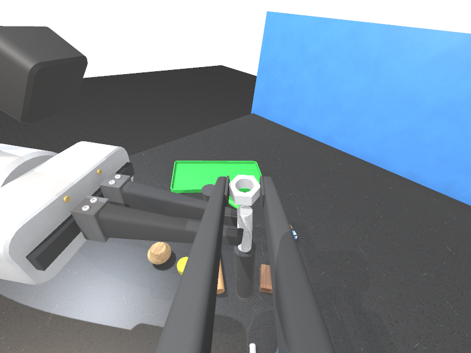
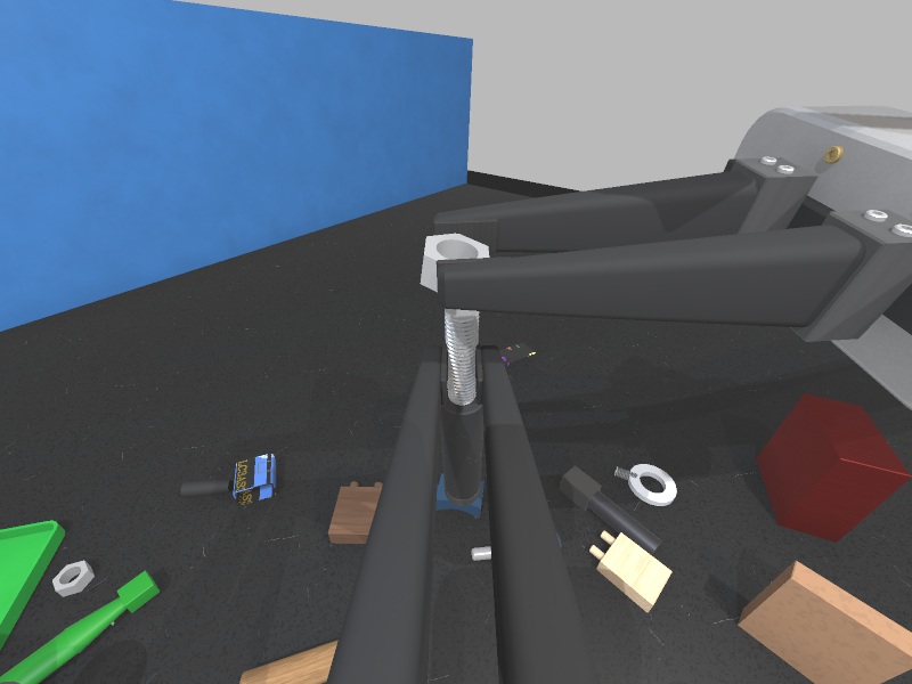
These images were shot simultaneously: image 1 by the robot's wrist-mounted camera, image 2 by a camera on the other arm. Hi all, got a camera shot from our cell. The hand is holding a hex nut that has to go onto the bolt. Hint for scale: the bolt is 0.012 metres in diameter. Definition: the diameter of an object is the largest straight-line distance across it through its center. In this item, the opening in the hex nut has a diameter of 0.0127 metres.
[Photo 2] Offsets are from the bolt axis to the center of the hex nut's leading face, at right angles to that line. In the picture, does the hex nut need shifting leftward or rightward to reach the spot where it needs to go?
It needs shifting rightward.
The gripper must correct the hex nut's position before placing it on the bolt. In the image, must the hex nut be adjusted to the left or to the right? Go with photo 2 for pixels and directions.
To the right
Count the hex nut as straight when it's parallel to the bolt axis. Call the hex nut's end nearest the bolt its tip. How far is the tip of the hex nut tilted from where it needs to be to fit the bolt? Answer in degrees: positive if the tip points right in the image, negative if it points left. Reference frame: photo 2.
-10.3°
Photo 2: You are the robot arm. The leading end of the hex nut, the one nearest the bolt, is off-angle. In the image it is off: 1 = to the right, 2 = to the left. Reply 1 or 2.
2
